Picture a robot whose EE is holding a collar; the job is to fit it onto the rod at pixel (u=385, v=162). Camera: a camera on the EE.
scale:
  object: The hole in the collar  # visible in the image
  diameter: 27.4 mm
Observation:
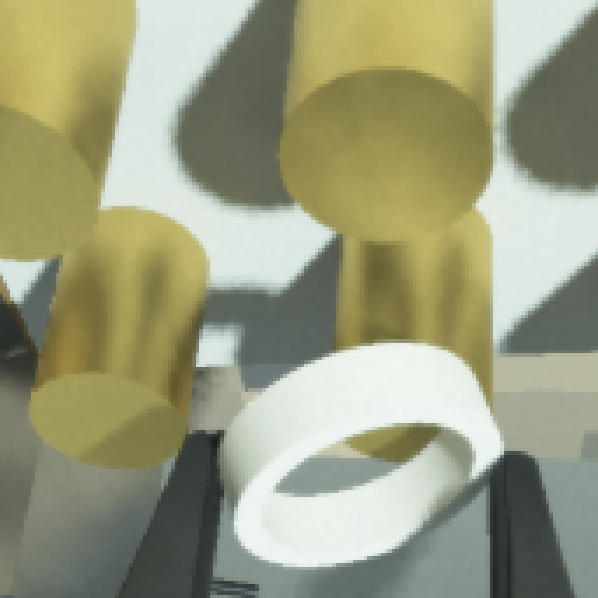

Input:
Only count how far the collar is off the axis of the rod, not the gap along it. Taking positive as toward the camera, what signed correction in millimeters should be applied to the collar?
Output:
+33.9 mm

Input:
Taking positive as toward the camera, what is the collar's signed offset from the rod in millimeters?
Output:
-33.9 mm

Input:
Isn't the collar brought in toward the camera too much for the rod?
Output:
No

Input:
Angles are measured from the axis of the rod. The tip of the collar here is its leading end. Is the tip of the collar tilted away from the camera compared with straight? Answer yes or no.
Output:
no

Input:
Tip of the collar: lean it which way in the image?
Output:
Right

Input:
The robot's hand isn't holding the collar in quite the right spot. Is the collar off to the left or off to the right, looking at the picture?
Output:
It's off to the left.
